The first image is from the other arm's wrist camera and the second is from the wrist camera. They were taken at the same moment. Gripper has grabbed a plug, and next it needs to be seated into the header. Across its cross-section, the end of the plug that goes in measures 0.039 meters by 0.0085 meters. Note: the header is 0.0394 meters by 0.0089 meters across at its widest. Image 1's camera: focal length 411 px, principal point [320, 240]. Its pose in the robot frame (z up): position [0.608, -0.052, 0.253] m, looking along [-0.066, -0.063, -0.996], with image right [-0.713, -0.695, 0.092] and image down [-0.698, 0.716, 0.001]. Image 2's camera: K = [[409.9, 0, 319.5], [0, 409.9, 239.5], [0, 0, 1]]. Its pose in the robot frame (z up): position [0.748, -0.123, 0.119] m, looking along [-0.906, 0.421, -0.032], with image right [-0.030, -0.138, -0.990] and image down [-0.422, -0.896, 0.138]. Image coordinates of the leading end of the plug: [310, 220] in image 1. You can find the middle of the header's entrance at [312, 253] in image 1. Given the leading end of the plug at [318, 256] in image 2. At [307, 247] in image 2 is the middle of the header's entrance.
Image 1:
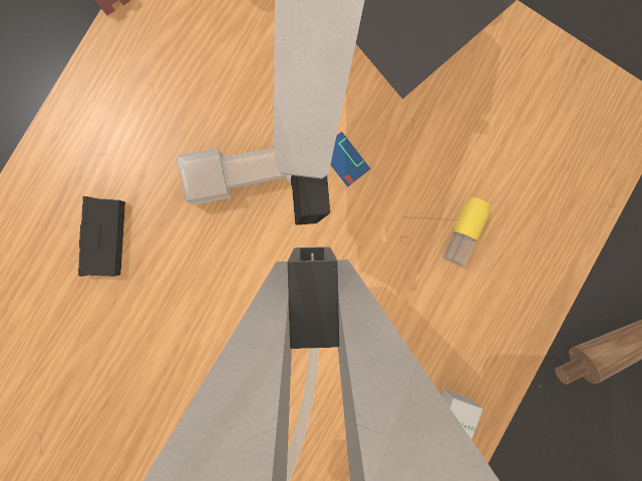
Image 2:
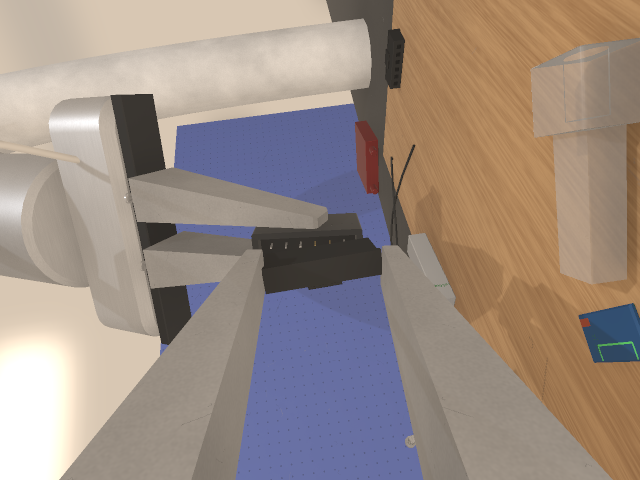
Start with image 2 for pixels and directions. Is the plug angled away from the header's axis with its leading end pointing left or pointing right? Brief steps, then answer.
Leading end at [318, 256]
10 mm back along its center line: [321, 264]
If it were straight, that would be at [318, 266]
The difference has a component of 2.5 px right
At about 2.83 px/mm, that's 2.5 / 2.83 = 0.9 mm
Its rear end leans asin(0.9 / 10) = 5° that way, so its leading end points left
=> Left

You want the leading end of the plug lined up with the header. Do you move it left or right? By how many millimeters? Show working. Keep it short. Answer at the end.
Leading end at [318, 256], header at [307, 247]
Gap along the axis ≈ 10.6 mm
Pushed straight in, it lands at [318, 246]
Its miss has a component of 10.5 px right
Scale that way ≈ 2.49 px/mm
Offset = 10.5 / 2.49 = 4.2 mm
=> Left, 4.2 mm

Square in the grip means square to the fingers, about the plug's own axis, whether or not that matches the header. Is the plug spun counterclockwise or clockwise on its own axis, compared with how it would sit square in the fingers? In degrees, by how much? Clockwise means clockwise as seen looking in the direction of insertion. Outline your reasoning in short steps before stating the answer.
Across its leading end, its midline runs from [267, 264] to [369, 247]
Square in the fingers, that would run from [266, 259] to [369, 253]
So it's rolled about 6° counterclockwise
=> Counterclockwise, 6°

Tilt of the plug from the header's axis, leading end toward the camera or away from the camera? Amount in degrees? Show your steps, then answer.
Leading end at [318, 256]
10 mm back along its center line: [321, 264]
If it were straight, that would be at [318, 266]
The difference has a component of 1.8 px toward the camera
At about 2.62 px/mm, that's 1.8 / 2.62 = 0.7 mm
Its rear end leans asin(0.7 / 10) = 4° that way, so its leading end points away from the camera
=> Away, 4°

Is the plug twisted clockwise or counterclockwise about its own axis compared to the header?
Counterclockwise

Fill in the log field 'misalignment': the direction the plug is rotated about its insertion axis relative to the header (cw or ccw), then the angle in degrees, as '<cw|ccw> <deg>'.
ccw 5
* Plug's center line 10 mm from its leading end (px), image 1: [307, 190]
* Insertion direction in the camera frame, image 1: [0.02, 1.00, 0.07]
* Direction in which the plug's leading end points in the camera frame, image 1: [0.09, 1.00, -0.02]
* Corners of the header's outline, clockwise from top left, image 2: [257, 239], [356, 234], [357, 255], [259, 260]
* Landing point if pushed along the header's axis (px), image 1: [311, 252]
